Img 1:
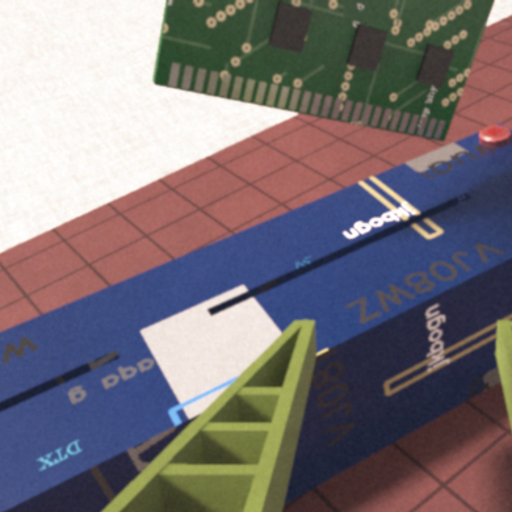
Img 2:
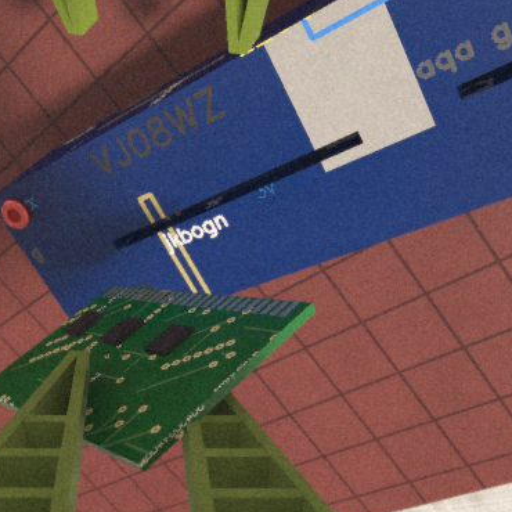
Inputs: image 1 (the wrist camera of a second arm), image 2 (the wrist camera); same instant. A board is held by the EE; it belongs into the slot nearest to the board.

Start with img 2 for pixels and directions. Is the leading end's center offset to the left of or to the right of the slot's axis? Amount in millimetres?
right, 2.7 mm
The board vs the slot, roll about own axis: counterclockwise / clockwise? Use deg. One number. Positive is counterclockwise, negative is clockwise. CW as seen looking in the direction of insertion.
-5
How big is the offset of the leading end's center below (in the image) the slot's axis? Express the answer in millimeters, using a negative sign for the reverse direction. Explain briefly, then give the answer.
Leading end at [196, 295], slot at [223, 197]
Gap along the axis ≈ 23.6 mm
Pushed straight in, it lands at [233, 235]
Its miss has a component of 35.0 px toward the bottom of the picture
Scale that way ≈ 4.65 px/mm
Offset = 35.0 / 4.65 = 7.5 mm
So: 7.5
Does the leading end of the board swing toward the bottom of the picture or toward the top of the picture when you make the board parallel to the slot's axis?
down
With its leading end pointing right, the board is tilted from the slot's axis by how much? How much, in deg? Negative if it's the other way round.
24
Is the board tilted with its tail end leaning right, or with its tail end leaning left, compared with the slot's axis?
left
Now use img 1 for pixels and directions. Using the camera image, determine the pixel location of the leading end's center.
[314, 115]
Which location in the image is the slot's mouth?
[348, 249]
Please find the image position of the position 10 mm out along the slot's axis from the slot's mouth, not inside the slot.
[339, 204]
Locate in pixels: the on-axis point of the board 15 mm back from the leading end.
[338, 28]
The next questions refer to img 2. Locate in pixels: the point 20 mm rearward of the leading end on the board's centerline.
[113, 364]
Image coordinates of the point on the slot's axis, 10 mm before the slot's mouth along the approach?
[207, 220]
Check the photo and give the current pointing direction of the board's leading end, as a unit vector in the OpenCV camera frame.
[0.71, -0.59, 0.39]
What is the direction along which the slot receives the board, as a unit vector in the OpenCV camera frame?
[0.37, -0.56, 0.74]
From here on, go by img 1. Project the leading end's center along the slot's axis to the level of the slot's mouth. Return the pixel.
[337, 227]
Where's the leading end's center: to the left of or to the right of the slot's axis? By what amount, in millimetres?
left, 1.1 mm
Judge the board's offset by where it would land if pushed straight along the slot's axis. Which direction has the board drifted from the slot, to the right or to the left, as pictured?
It has drifted to the left.
